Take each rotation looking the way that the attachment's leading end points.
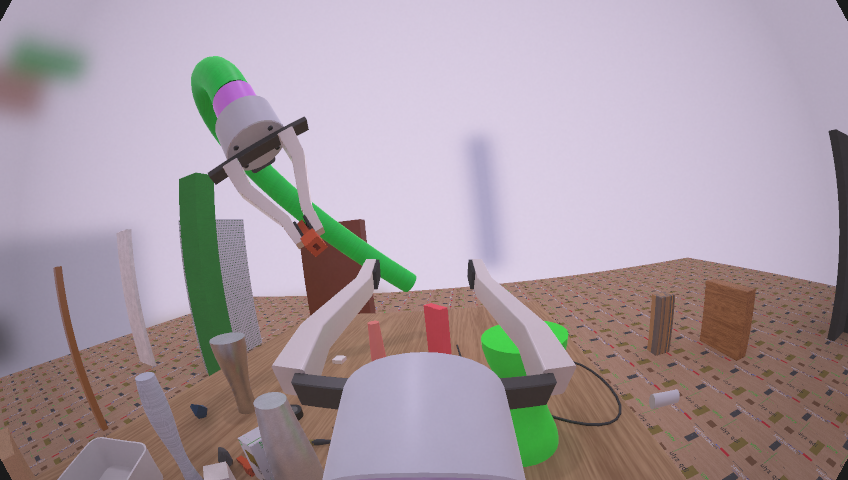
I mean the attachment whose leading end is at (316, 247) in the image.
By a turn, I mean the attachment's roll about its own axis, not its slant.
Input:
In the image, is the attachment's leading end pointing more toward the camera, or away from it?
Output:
toward
